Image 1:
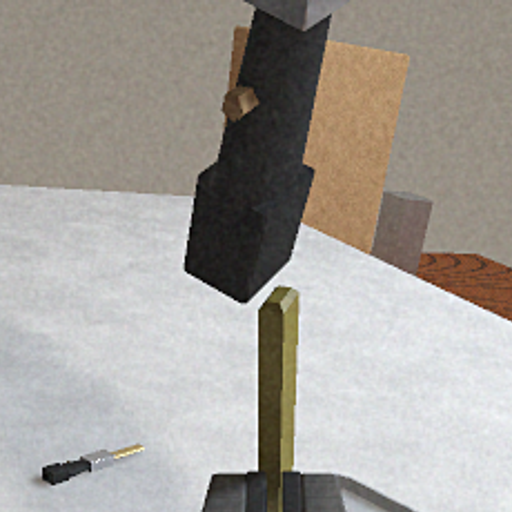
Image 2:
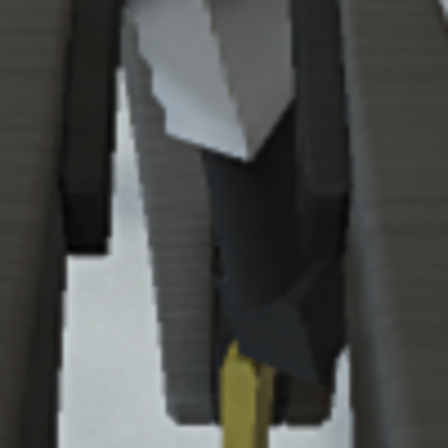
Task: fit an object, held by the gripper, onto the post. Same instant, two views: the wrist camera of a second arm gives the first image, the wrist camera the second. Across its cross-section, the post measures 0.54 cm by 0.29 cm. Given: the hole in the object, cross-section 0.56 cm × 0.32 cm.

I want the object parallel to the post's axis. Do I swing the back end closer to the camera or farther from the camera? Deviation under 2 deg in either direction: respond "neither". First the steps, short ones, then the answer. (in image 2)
Leading end at (309, 320)
30 mm back along its center line: (238, 64)
If it were straight, that would be at (332, 142)
The difference has a component of 79.4 px farther from the camera
At about 13.42 px/mm, that's 79.4 / 13.42 = 5.9 mm
Its back end leans asin(5.9 / 30) = 11° that way, so its leading end points closer to the camera
So: Closer
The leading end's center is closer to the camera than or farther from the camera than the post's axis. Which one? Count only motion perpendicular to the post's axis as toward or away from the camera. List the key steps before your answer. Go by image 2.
Image 2: leading end at (309, 320), post at (251, 340)
Image 1: leading end at (237, 265), post at (279, 294)
Let g be the gap along the axis, d the offset away from image 2's camera, and s the offset to the right in image 2
s ≈ 4.5 mm
In image 2 it looks 1.9 mm out along the axis: 0.36 g + 0.93 d - 0.04 s = 1.9
In image 1 it looks 2.8 mm out along the axis: 0.89 g - 0.46 d + 0.04 s = 2.8
Solving: g = 3.4 mm, d = 0.9 mm
So: Farther
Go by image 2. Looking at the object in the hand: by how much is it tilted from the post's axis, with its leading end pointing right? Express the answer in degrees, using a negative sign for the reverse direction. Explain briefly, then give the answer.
Leading end at (309, 320)
30 mm back along its center line: (238, 64)
If it were straight, that would be at (332, 142)
The difference has a component of 101.7 px left
At about 15.34 px/mm, that's 101.7 / 15.34 = 6.6 mm
Its back end leans asin(6.6 / 30) = 13° that way, so its leading end points right
So: 13
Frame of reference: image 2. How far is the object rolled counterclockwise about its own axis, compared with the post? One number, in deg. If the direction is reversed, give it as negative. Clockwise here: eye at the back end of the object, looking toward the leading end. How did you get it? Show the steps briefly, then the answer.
Across its leading end, its midline runs from (267, 304) to (353, 336)
Matched to the post, that would run from (264, 310) to (356, 330)
So it's rolled about 9° clockwise
So: -9
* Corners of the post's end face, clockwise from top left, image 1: (279, 285), (291, 287), (279, 303), (267, 301)
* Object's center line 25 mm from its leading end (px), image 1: (291, 23)
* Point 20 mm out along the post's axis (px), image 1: (283, 98)
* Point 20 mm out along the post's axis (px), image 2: (256, 236)
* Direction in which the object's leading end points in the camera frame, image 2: [0.21, 0.72, 0.66]
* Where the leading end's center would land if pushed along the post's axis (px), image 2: (307, 336)
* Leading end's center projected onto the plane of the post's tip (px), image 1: (238, 295)
